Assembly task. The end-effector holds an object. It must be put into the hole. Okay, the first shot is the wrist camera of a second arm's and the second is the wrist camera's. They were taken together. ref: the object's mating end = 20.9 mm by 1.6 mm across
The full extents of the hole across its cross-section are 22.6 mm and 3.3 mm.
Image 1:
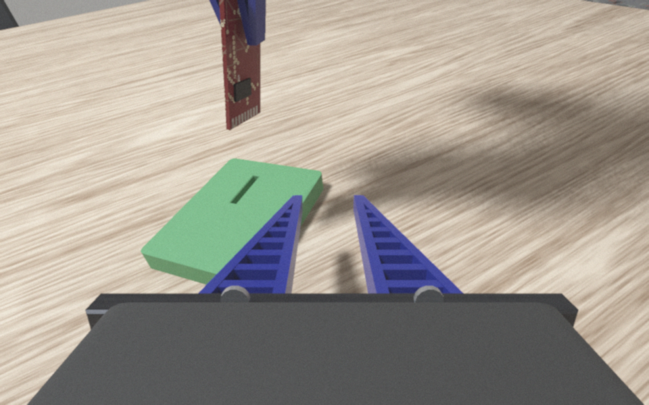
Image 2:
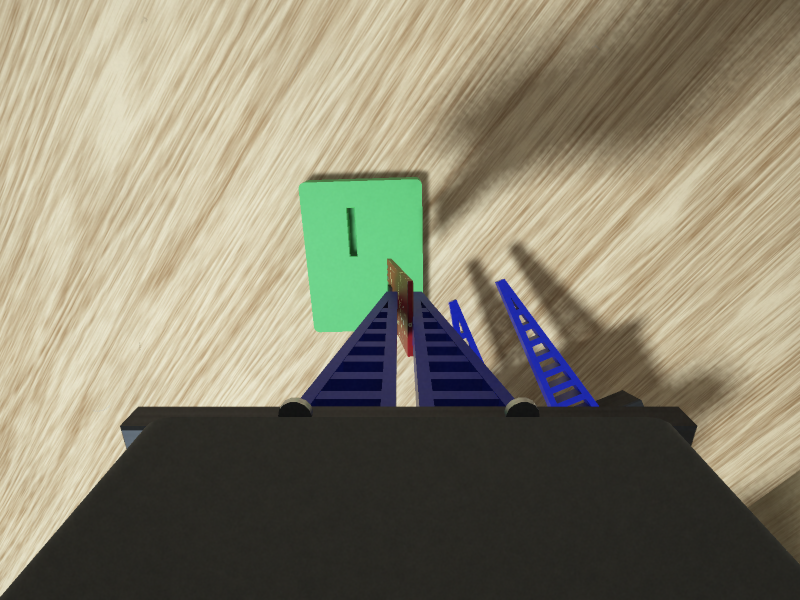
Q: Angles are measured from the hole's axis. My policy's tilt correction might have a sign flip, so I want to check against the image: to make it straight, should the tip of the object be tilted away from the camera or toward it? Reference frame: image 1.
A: The tip should be tilted away from the camera.
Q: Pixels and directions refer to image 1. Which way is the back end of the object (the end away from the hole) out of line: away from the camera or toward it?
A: Away from the camera
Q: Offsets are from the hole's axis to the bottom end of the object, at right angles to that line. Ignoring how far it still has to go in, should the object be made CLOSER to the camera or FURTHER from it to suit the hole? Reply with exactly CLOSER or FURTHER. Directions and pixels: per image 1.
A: FURTHER
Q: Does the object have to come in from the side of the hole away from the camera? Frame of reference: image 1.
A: No
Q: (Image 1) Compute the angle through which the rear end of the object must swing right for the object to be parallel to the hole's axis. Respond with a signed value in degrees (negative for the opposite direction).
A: -12
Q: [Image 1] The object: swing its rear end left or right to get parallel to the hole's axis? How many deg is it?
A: 12 degrees left
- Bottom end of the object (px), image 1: (244, 121)
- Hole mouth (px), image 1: (245, 188)
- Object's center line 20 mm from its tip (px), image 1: (242, 67)
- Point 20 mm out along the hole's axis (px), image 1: (235, 154)
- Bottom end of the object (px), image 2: (389, 285)
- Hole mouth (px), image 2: (352, 232)
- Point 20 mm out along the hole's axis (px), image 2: (347, 243)
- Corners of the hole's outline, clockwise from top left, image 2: (346, 208), (354, 208), (357, 256), (350, 256)
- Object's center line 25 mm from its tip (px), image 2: (398, 299)
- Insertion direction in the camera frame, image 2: [0.01, -0.37, 0.93]
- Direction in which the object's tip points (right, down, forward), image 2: [-0.14, -0.21, 0.97]
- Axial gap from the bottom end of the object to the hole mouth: 4.5 cm
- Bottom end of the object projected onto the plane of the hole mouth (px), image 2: (392, 254)
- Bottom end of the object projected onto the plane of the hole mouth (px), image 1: (266, 208)
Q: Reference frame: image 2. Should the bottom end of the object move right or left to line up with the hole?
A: Left
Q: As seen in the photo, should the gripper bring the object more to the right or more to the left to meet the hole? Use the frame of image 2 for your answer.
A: It should bring it more to the left.
